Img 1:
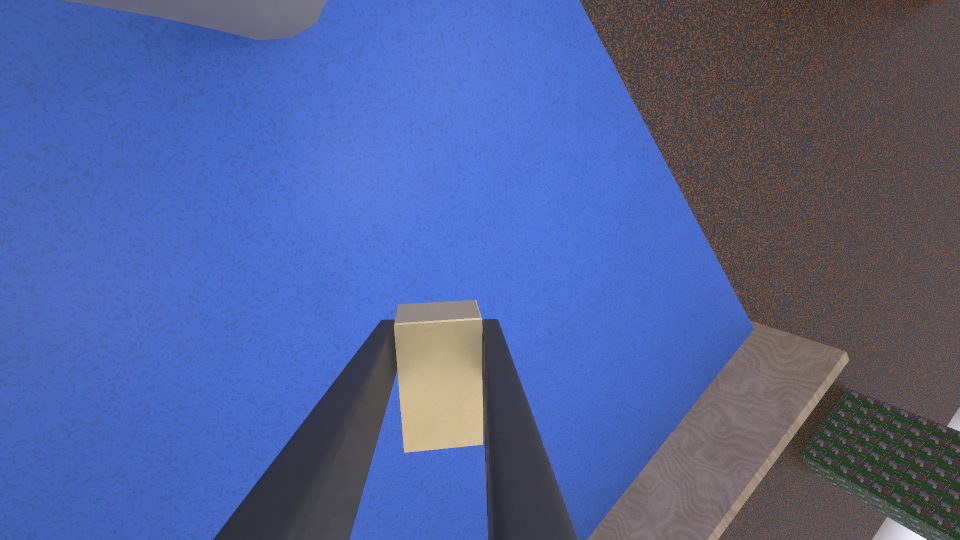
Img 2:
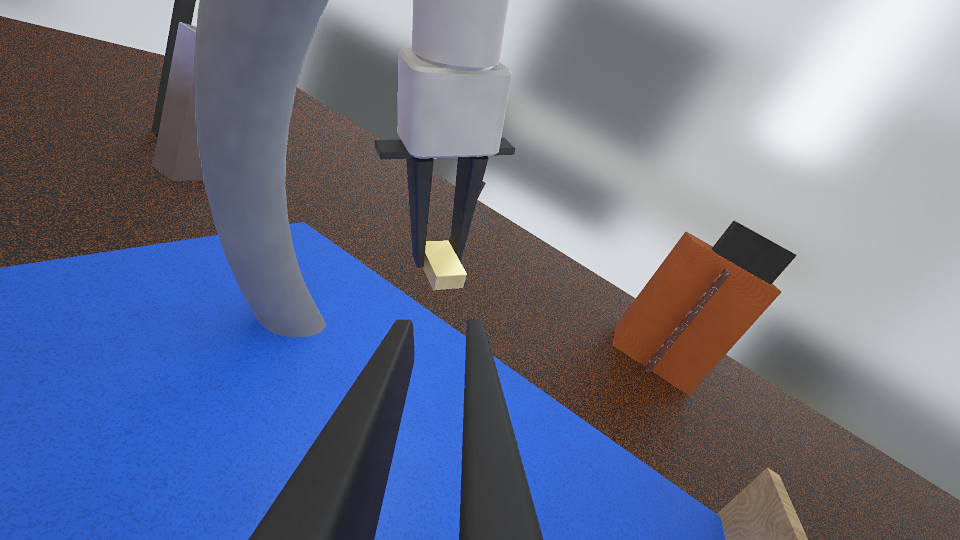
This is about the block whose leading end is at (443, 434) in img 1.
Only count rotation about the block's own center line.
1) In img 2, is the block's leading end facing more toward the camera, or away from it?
Toward
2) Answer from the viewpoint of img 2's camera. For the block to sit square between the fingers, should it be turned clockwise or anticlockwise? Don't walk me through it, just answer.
Anticlockwise
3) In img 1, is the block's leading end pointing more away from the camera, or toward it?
Away
